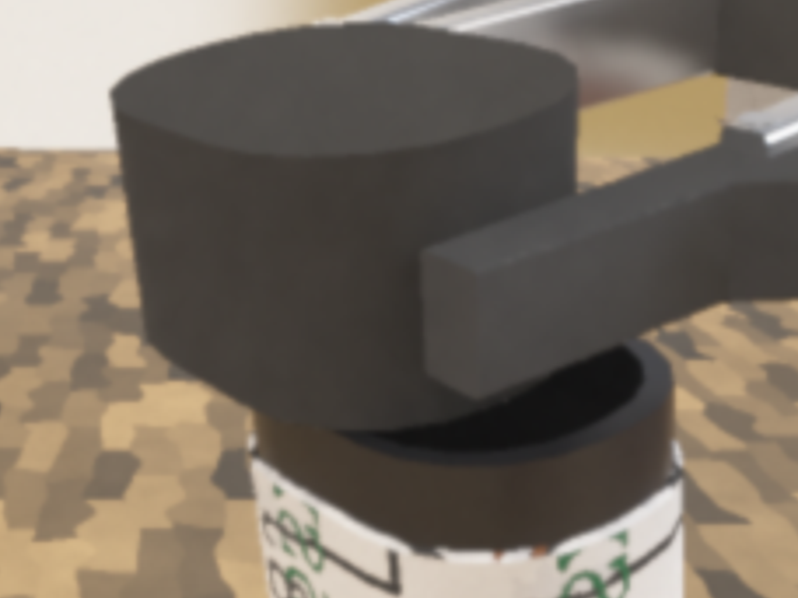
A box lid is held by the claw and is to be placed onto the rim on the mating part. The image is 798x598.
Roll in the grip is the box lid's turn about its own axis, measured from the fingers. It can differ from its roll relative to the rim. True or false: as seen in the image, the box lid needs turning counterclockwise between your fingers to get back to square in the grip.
False

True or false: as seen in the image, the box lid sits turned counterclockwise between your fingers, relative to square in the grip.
True

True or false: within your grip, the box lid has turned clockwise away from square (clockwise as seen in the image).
False

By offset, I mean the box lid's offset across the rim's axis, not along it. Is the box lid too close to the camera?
No.

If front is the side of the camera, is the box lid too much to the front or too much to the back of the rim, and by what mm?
Too much to the back, 12.8 mm.

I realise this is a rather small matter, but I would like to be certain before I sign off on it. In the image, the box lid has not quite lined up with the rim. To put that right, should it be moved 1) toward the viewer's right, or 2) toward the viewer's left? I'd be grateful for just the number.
1

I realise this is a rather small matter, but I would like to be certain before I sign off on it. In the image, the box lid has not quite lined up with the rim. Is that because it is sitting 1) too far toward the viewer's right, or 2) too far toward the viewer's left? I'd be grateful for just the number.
2

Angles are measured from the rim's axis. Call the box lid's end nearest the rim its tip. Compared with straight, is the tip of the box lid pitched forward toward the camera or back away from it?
The tip is pitched back away from the camera.

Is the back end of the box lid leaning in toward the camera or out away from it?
toward

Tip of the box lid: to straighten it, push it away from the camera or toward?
Toward
